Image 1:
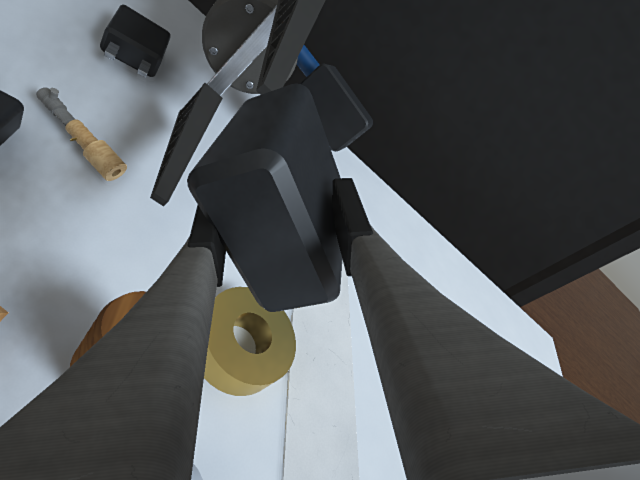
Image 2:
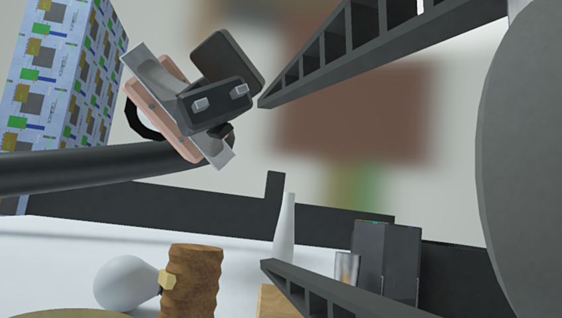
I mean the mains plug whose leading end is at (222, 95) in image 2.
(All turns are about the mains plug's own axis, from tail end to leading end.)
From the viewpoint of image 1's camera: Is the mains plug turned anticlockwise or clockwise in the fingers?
anticlockwise

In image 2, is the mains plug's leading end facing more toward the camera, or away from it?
toward

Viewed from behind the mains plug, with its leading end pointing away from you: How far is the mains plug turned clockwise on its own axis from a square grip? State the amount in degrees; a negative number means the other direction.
-19

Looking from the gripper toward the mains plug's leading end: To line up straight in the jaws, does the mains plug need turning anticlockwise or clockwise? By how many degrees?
clockwise, 19°
